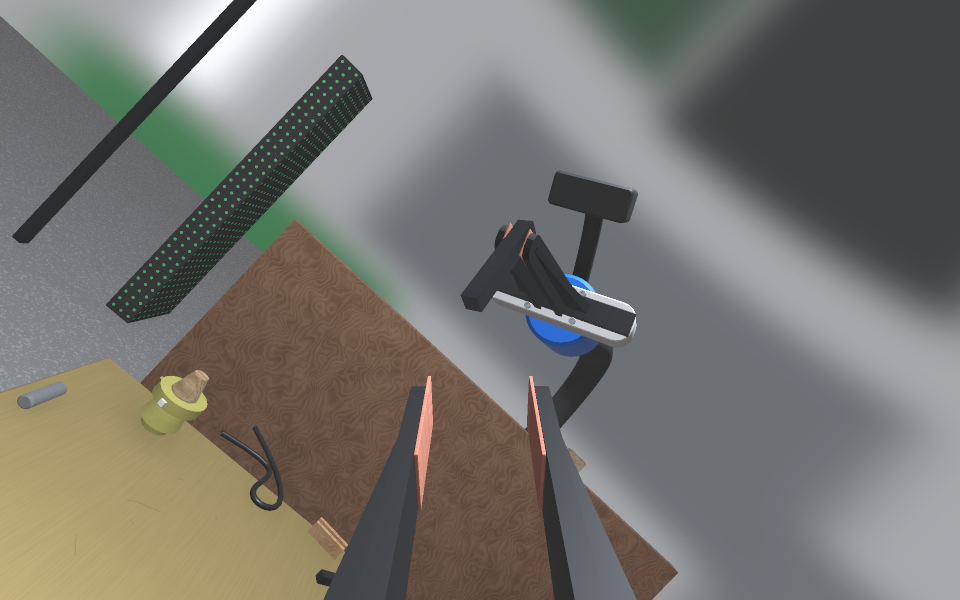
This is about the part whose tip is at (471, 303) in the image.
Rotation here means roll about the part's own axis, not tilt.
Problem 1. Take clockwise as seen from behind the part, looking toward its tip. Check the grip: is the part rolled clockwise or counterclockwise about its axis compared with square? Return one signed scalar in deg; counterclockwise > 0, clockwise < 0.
-13.5
